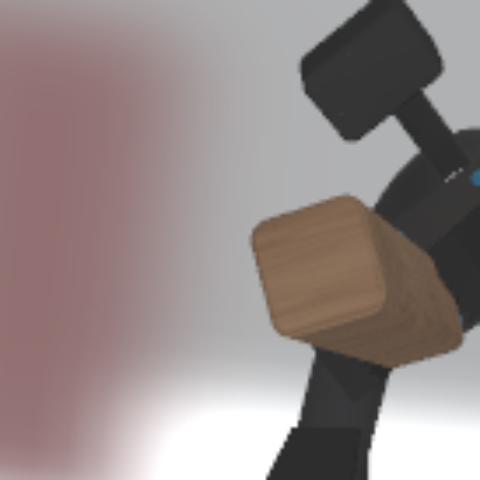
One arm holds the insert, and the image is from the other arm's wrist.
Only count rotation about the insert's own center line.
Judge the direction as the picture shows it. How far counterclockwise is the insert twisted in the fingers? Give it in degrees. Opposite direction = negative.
-17

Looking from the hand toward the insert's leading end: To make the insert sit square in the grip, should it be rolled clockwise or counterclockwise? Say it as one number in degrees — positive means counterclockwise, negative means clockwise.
-17

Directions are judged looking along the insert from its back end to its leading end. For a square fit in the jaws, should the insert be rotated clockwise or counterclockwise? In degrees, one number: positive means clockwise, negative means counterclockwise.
17

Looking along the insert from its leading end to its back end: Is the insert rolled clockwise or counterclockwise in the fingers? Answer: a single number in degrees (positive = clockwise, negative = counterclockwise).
17
